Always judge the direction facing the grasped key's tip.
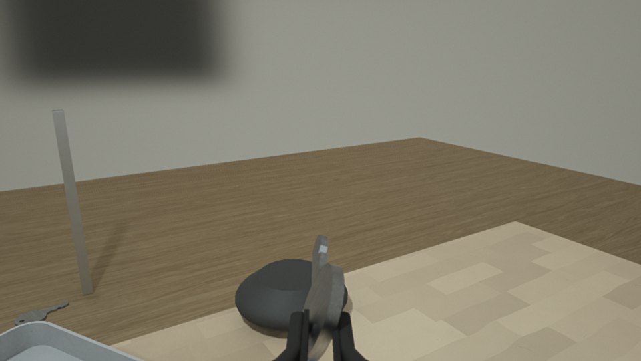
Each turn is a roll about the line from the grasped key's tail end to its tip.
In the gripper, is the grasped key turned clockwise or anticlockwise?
anticlockwise
